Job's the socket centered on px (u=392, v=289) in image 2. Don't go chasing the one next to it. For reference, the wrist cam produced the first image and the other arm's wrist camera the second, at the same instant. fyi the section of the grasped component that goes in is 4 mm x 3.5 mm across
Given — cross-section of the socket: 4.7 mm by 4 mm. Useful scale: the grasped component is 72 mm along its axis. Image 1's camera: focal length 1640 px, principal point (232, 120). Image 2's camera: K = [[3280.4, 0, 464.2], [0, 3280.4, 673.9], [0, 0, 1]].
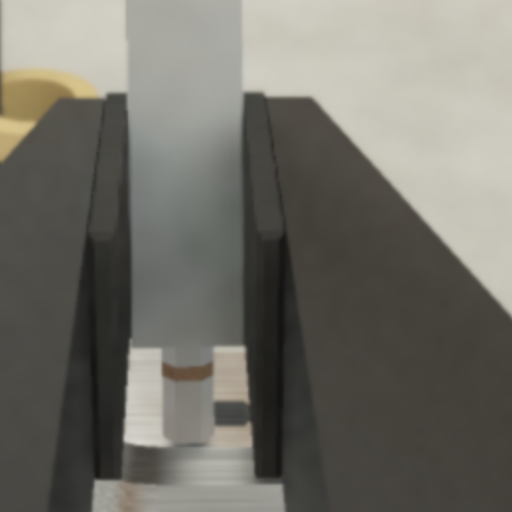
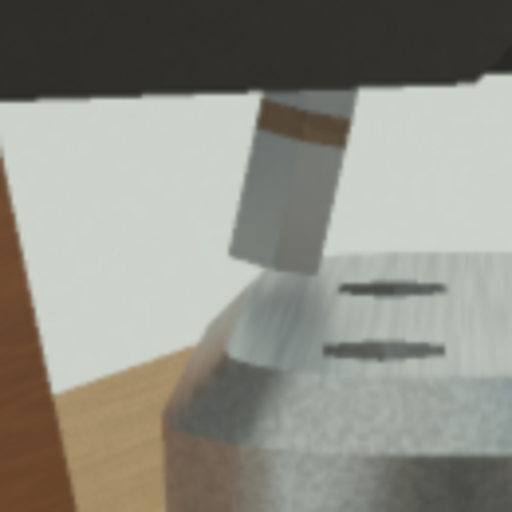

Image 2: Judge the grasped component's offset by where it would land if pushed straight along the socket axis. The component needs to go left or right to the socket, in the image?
Right
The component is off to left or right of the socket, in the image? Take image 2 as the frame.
Left
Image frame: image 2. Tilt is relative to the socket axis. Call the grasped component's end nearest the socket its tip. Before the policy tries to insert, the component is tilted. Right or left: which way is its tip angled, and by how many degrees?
Left, 13 degrees
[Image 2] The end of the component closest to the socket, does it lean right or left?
It leans left.
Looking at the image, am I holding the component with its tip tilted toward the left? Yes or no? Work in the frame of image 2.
Yes
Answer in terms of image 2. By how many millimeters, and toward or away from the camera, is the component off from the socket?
3.4 mm away from the camera.
